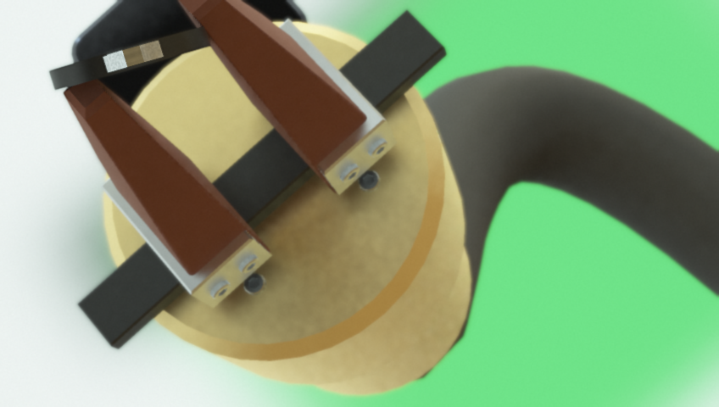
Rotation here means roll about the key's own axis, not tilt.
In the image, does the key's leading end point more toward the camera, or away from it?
Toward
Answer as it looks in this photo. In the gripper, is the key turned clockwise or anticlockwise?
Clockwise
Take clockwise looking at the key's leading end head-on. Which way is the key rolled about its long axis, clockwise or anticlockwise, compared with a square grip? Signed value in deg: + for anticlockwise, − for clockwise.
-25
